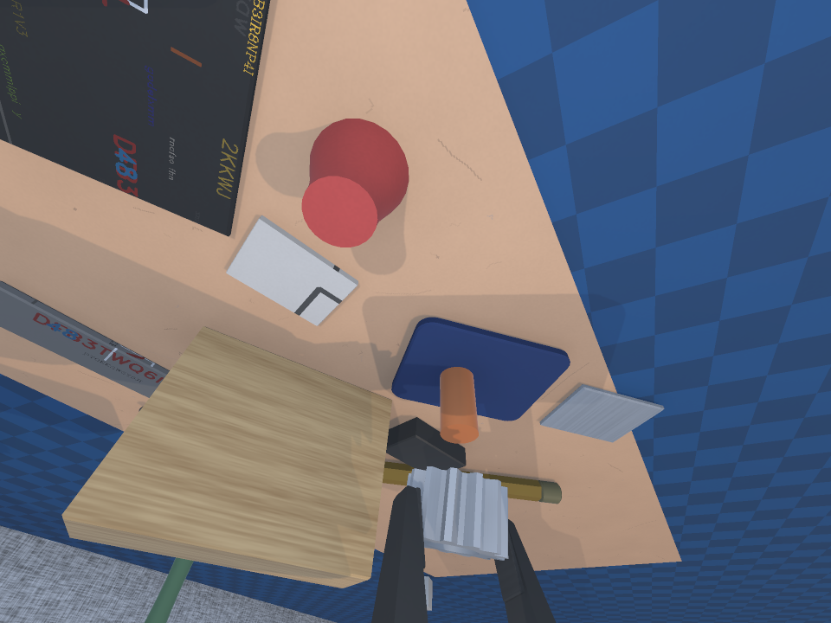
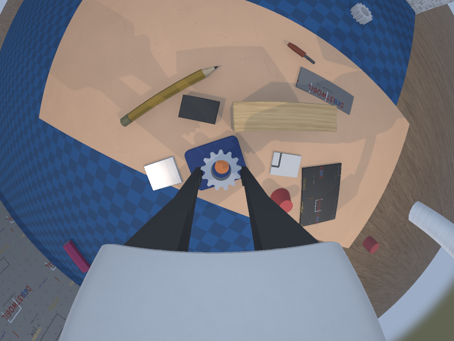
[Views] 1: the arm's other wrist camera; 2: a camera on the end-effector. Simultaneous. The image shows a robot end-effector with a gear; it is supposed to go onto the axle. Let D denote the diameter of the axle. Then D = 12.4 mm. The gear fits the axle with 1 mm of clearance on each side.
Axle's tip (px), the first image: (459, 434)
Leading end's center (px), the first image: (456, 482)
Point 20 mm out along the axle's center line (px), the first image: (462, 501)
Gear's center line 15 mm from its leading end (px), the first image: (452, 543)
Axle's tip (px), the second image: (221, 166)
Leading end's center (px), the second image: (221, 168)
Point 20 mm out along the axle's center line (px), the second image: (221, 173)
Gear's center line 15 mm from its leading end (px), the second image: (221, 170)
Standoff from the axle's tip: 14 mm
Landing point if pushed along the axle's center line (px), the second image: (221, 164)
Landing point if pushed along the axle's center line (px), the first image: (455, 437)
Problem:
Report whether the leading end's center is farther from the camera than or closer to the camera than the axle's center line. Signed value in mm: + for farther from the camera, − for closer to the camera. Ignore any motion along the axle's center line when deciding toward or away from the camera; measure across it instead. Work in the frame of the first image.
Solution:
2
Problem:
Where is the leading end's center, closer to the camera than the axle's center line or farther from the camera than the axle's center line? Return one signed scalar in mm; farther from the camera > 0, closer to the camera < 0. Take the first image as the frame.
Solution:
2
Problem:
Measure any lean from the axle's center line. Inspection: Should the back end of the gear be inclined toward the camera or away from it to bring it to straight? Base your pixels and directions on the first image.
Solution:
The back end should be inclined 8° toward the camera.
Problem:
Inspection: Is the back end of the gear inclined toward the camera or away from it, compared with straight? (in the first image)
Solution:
The back end is inclined 8° away from the camera.
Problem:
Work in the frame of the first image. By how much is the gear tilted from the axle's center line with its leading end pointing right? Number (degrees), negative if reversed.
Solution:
7
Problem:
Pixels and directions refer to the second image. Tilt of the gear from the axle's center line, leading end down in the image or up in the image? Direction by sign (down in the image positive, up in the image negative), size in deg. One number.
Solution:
11
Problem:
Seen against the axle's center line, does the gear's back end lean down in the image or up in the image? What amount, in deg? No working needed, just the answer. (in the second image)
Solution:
Up, 11 degrees
